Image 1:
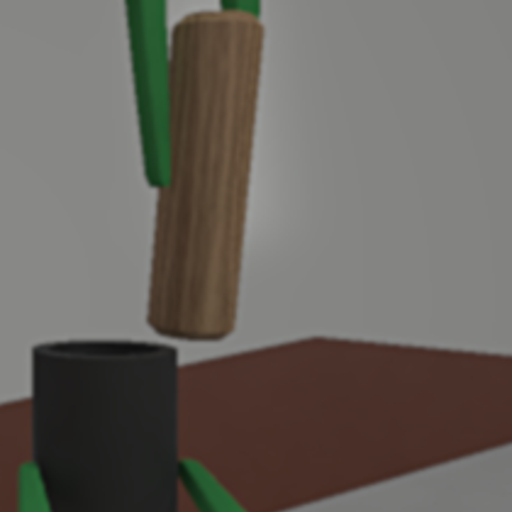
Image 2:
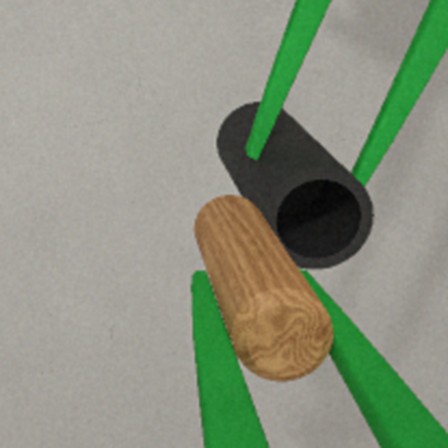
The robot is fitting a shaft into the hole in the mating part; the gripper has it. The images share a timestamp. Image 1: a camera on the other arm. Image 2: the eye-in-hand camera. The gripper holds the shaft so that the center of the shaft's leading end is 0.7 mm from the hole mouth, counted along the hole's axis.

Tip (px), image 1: (189, 335)
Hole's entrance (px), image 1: (103, 348)
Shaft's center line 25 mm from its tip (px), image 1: (201, 197)
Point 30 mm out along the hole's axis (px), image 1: (102, 170)
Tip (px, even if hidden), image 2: (227, 226)
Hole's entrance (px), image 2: (318, 219)
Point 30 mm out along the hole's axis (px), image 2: (367, 281)
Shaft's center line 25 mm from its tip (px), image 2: (248, 266)
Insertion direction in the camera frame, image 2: [0.01, -0.24, 0.97]
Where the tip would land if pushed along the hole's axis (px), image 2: (227, 224)
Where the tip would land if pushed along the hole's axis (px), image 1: (188, 339)
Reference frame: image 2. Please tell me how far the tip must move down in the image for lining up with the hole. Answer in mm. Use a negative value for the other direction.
-1.4
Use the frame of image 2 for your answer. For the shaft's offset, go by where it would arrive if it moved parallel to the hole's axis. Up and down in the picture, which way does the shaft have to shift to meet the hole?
Up
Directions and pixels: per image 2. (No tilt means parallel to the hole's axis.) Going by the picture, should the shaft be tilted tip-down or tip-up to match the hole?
tip-up
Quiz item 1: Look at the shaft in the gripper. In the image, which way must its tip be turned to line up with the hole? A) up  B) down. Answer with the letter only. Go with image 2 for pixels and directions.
A
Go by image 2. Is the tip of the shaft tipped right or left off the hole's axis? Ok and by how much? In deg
2° right
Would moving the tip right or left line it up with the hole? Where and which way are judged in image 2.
Right
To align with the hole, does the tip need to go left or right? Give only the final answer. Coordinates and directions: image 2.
Right
